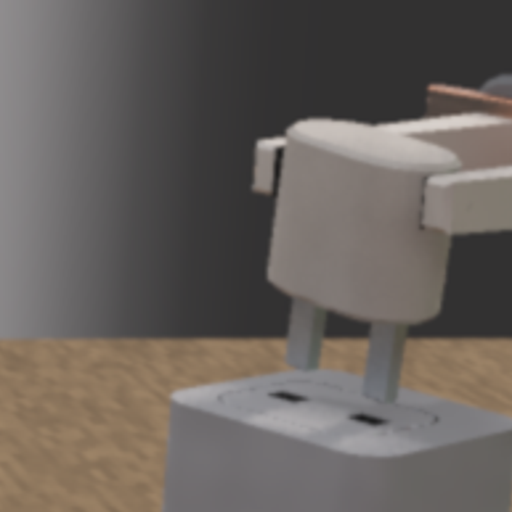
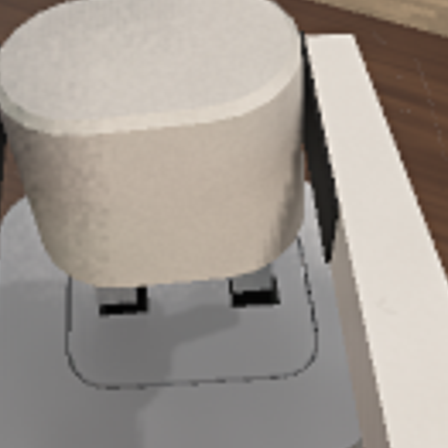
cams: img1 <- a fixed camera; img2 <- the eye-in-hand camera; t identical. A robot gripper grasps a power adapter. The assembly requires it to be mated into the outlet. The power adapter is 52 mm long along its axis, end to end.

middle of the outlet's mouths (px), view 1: (328, 408)
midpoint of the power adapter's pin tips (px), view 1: (339, 383)
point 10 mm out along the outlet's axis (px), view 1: (332, 361)
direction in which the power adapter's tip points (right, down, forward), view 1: [-0.13, 0.97, 0.21]
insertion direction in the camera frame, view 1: [-0.08, 0.99, 0.14]
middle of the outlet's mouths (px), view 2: (188, 295)
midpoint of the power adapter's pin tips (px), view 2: (184, 288)
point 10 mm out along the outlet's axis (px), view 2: (188, 261)
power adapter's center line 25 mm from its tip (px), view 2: (167, 190)
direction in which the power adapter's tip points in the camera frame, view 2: [0.11, 0.68, 0.72]
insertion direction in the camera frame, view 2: [0.02, 0.67, 0.74]
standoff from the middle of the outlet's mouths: 5.3 mm
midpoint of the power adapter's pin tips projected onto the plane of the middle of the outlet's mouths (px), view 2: (184, 306)
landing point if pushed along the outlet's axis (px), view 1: (337, 407)

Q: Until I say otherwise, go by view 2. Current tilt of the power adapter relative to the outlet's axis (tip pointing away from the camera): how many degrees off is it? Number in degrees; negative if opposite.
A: -1

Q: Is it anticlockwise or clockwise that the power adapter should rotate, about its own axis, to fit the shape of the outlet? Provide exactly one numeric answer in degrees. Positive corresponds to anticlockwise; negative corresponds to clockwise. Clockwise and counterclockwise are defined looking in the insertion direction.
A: 1

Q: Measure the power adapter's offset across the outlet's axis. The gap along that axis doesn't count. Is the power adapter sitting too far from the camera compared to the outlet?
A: No
